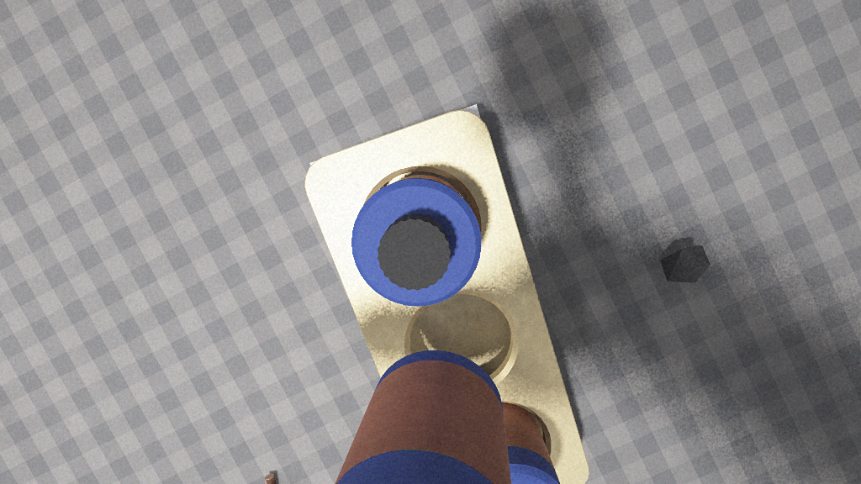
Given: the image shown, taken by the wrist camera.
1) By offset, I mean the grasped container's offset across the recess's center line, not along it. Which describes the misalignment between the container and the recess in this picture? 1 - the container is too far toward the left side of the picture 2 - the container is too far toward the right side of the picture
1
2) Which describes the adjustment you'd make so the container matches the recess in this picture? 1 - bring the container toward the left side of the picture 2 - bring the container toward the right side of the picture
2
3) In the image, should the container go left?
No
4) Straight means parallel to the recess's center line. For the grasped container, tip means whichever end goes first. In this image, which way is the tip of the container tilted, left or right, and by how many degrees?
Right, 6 degrees
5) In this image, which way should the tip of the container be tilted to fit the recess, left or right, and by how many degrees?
Left, 6 degrees
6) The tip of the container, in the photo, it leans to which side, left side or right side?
right
